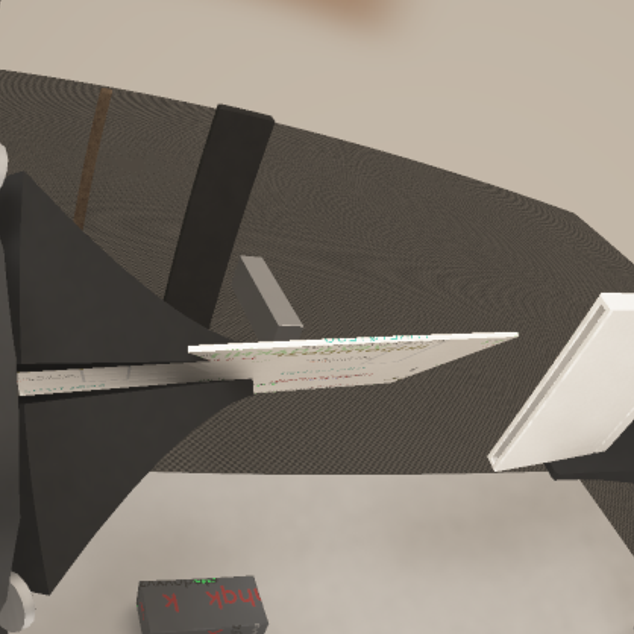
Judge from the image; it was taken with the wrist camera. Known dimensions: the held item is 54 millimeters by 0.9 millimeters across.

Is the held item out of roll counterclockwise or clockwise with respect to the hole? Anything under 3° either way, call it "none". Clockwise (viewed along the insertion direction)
clockwise
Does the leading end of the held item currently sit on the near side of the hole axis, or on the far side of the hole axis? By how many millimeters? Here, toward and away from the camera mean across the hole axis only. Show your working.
Tip at [444, 361], hole at [541, 393]
Gap along the axis ≈ 21.3 mm
Pushed straight in, it lands at [522, 356]
Its miss has a component of 16.6 px to the far side
Scale that way ≈ 2.7 px/mm
Offset = 16.6 / 2.7 = 6.1 mm
Answer: 6.1 mm to the far side
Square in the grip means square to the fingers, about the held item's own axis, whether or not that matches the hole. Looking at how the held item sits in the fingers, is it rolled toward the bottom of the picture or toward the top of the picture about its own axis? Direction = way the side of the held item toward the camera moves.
up
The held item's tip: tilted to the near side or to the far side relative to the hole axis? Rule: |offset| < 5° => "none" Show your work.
If it were straight, the held item would be seen about 59° from end-on
It's seen about 59° from end-on
Its rear end leans 59 - 59 = 0°
Answer: none
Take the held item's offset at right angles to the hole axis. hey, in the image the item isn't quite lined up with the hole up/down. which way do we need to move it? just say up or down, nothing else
down
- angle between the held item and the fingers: 50°
